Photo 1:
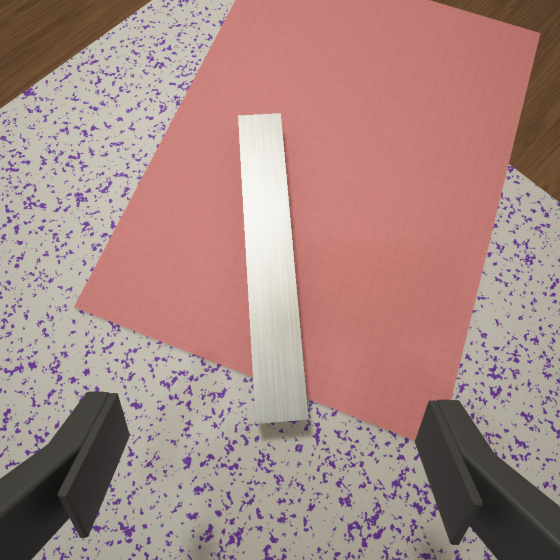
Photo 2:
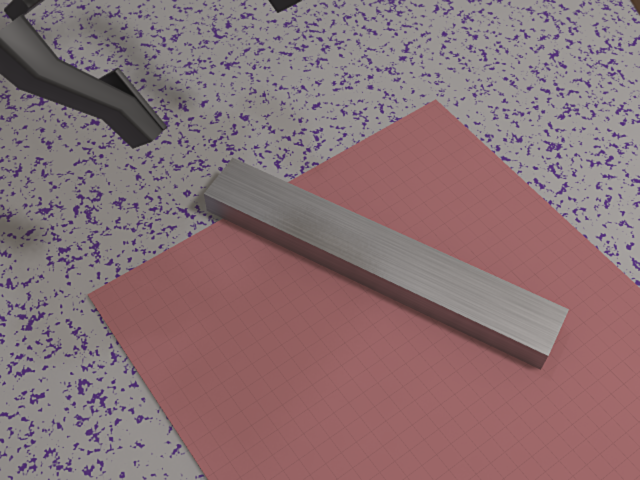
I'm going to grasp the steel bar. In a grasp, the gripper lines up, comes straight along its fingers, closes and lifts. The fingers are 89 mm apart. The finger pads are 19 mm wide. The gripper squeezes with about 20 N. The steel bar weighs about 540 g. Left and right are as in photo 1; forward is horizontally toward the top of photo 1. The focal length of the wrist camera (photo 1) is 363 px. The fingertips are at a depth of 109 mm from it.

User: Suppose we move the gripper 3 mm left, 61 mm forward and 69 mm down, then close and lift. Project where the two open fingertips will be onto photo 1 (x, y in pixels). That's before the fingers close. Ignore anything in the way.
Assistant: [184, 276] and [353, 281]

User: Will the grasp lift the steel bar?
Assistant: No.
